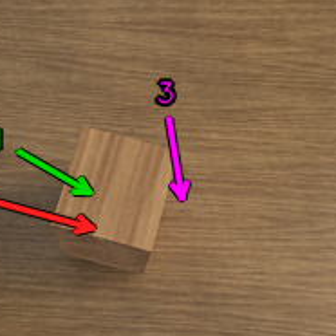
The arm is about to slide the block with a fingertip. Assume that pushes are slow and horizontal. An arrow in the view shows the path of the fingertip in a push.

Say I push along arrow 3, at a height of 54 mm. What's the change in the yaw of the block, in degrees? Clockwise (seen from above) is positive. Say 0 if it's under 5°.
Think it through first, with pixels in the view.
The push goes from (169, 118) to (182, 197).
In the view, it goes mostly down.
The center of mass is at (115, 206). Projected to the push's height, it's at (116, 192).
The push's line passes right of the center of mass.
Pushing down, right of the center of mass, turns it clockwise.
Answer: 41
